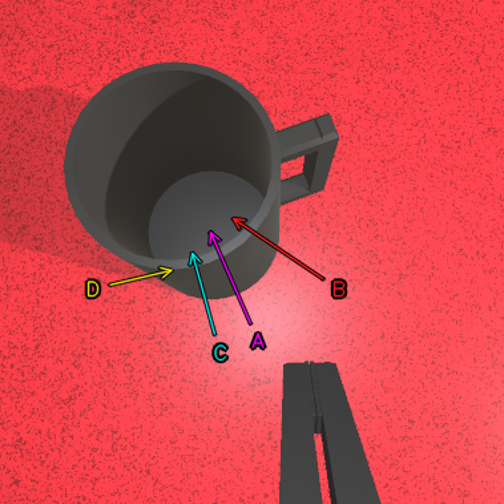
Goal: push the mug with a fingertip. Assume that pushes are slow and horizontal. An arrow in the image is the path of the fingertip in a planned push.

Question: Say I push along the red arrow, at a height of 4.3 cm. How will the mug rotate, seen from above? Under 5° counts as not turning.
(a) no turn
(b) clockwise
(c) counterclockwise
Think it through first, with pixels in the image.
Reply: The push goes from [323, 279] to [233, 218].
In the image, it goes mostly left.
The center of mass is at [210, 207]. Projected to the push's height, it's at [208, 202].
The push's line passes through the center of mass.
Pushing left, through the center of mass, slides it with almost no turn.
Answer: a
